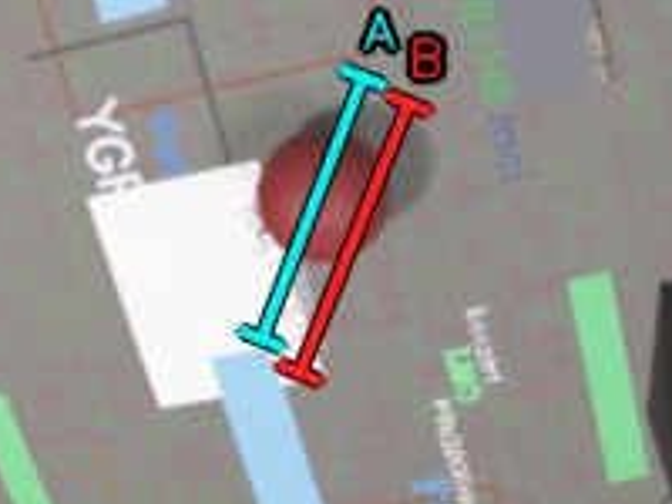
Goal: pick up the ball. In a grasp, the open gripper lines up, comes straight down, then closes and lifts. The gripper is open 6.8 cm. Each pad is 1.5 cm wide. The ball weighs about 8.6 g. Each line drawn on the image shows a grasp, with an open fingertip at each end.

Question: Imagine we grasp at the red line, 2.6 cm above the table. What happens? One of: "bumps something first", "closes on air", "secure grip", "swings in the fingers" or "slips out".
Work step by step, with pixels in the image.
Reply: Open fingertips: [299, 372] and [408, 103]
Way in: clear.
The fingers overlap it by 0.4 cm from their tips.
They meet a corner or a slope.
That's too steep for friction to hold.
Answer: slips out
